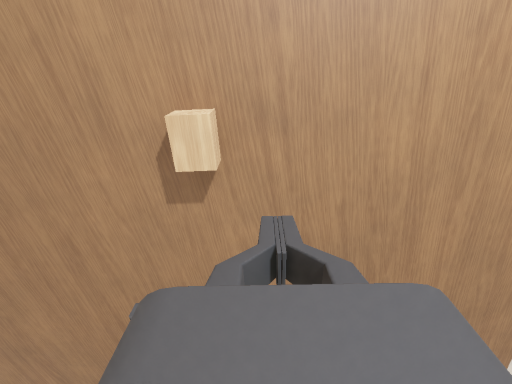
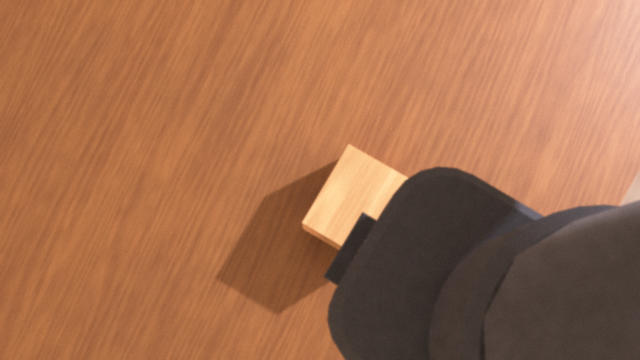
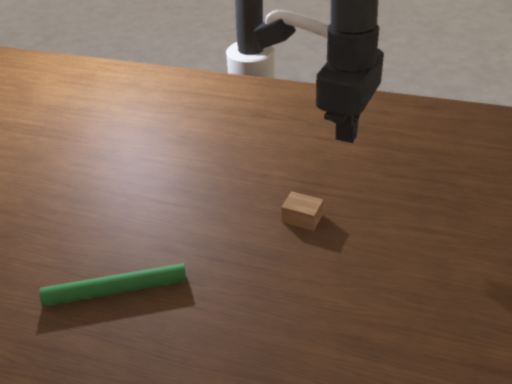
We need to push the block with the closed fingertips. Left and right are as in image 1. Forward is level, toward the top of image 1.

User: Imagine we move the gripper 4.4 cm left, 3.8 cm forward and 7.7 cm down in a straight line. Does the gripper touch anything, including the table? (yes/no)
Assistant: yes
